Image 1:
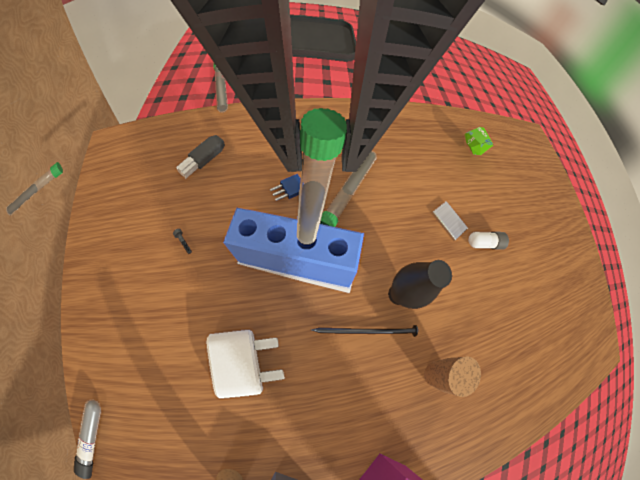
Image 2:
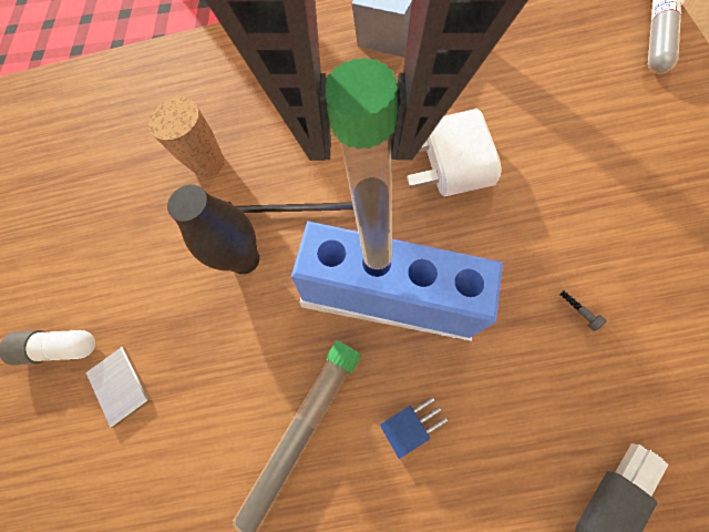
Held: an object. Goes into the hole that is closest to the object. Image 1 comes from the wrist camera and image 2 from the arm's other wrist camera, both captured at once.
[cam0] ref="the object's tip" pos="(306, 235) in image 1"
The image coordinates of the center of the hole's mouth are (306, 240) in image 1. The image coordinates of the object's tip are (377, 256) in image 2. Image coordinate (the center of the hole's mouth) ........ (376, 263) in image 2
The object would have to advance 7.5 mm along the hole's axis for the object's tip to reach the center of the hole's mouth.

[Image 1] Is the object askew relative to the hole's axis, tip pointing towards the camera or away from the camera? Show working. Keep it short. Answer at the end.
If it were straight, the object would be seen about 24° from end-on
It's seen about 23° from end-on
Its back end leans 24 - 23 = 1° towards the camera, so its tip points away from the camera
Answer: away

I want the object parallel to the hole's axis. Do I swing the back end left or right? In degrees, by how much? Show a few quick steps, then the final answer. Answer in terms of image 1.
Tip at (306, 235)
50 mm back along its center line: (313, 189)
If it were straight, that would be at (302, 186)
The difference has a component of 11.0 px right
At about 2.42 px/mm, that's 11.0 / 2.42 = 4.5 mm
Its back end leans asin(4.5 / 50) = 5° that way, so its tip points left
Answer: left, 5°

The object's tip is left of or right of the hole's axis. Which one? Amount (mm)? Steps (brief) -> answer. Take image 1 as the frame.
Tip at (306, 235), hole at (306, 240)
Gap along the axis ≈ 7.5 mm
Pushed straight in, it lands at (306, 240)
Its miss has a component of 0.0 px left
Scale that way ≈ 1.68 px/mm
Offset = 0.0 / 1.68 = 0.0 mm
Answer: 0.0 mm

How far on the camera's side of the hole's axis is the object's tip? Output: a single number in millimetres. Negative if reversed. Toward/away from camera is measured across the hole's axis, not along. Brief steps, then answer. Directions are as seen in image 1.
Image 1: tip at (306, 235), hole at (306, 240)
Image 2: tip at (377, 256), hole at (376, 263)
Let g be the gap along the axis, d the offset away from image 1's camera, and s the offset to the right in image 1
s ≈ 0.0 mm
In image 1 it looks 2.9 mm out along the axis: 0.39 g + 0.92 d = 2.9
In image 2 it looks 2.6 mm out along the axis: 0.34 g - 0.91 d - 0.24 s = 2.6
Solving: g = 7.5 mm, d = 0.0 mm
Answer: 0.0
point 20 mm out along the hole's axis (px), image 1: (305, 225)
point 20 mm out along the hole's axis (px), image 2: (379, 244)
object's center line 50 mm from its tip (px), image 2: (370, 190)
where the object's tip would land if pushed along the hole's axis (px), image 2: (376, 262)
